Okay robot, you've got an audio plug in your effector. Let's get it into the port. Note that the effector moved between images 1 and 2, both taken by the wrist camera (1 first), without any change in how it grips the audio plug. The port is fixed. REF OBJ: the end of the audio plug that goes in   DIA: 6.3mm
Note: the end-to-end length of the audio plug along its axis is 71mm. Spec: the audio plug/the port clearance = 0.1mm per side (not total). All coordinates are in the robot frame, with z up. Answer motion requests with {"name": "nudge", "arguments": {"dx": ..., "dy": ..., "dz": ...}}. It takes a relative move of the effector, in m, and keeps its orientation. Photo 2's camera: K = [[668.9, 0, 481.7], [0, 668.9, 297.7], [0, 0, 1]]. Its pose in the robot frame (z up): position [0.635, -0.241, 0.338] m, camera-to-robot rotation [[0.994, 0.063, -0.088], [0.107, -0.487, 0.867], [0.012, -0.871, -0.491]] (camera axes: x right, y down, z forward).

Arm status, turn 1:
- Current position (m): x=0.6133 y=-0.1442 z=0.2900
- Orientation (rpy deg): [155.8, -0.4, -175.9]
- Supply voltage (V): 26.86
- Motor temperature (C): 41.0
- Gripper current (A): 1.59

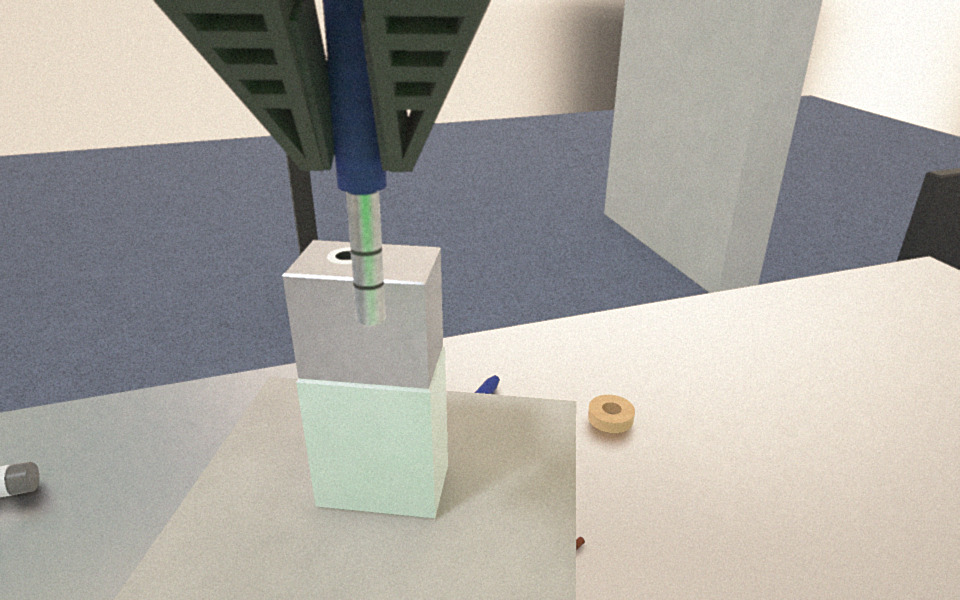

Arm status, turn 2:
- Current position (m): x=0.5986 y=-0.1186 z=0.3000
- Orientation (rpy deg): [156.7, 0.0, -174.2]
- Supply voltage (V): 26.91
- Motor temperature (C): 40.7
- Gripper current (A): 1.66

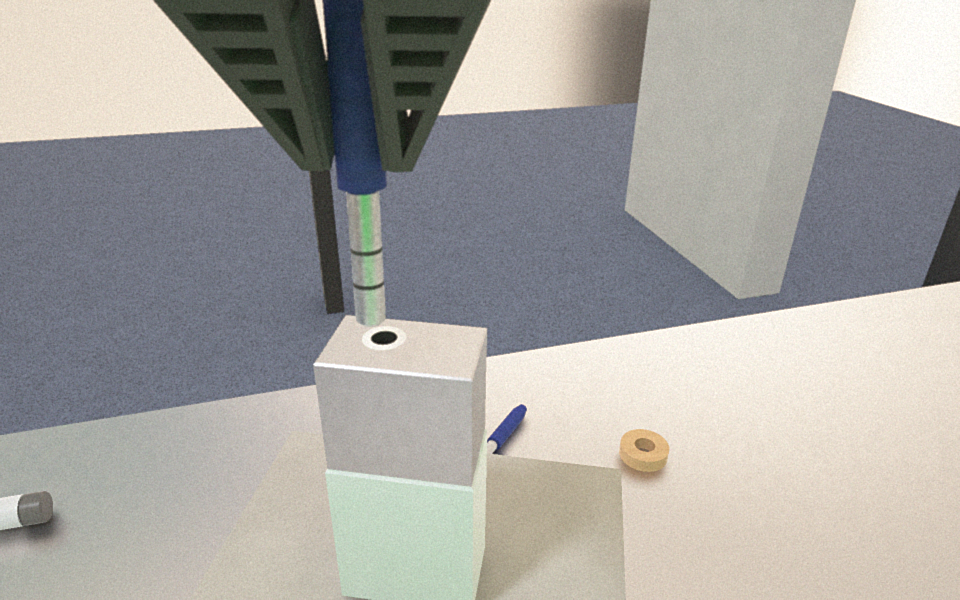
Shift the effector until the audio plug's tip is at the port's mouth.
{"name": "nudge", "arguments": {"dx": -0.0011, "dy": 0.0134, "dz": -0.0126}}
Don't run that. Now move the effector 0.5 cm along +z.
{"name": "nudge", "arguments": {"dx": 0.0000, "dy": 0.0000, "dz": 0.0050}}
